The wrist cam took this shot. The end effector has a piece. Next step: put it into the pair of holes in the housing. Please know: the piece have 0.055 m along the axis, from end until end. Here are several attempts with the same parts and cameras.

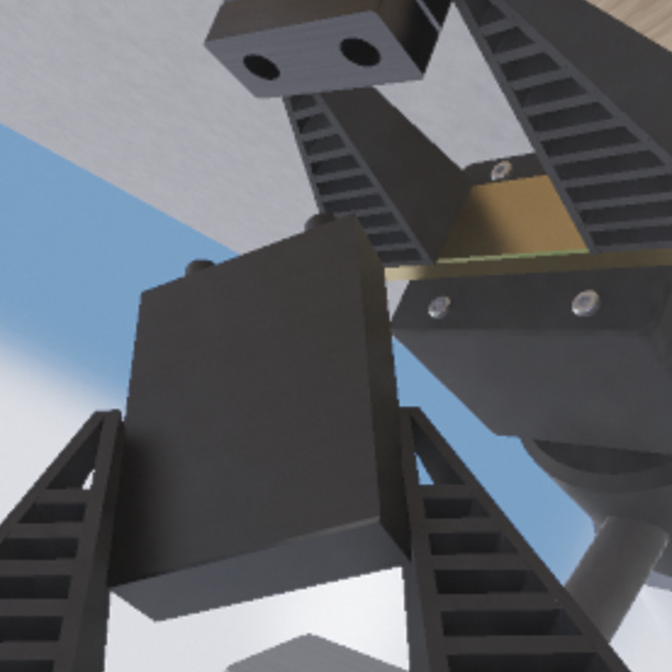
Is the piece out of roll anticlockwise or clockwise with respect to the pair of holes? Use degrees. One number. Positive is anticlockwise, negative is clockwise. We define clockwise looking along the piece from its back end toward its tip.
-8
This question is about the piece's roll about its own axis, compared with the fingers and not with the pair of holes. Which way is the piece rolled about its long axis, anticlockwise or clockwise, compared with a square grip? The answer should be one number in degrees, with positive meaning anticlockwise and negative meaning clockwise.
25
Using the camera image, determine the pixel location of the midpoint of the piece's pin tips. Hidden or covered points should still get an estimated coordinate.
(261, 247)
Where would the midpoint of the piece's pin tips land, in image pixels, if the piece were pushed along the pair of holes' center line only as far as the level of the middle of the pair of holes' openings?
(329, 80)

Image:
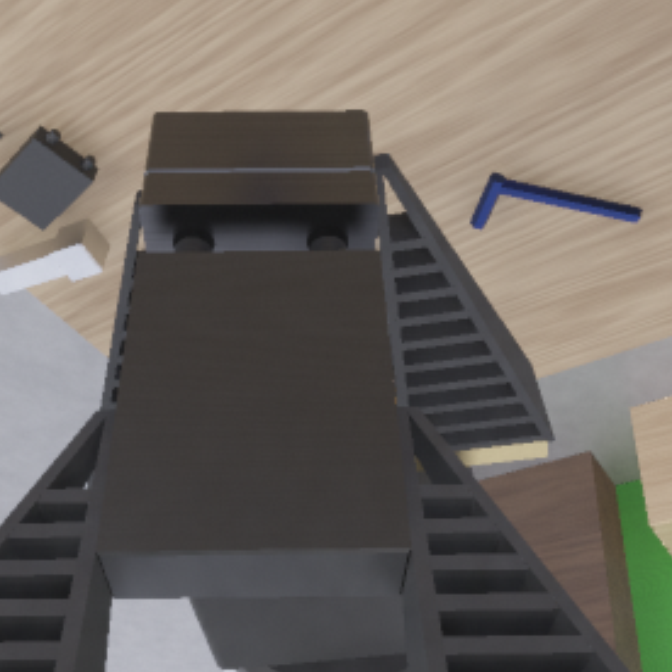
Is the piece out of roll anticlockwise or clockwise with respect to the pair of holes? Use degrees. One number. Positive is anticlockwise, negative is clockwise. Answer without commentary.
0
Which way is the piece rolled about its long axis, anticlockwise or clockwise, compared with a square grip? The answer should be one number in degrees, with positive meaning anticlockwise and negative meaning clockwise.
0
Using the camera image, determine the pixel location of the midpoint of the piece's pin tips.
(260, 247)
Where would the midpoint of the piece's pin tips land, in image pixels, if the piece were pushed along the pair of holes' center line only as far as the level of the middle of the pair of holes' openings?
(260, 242)
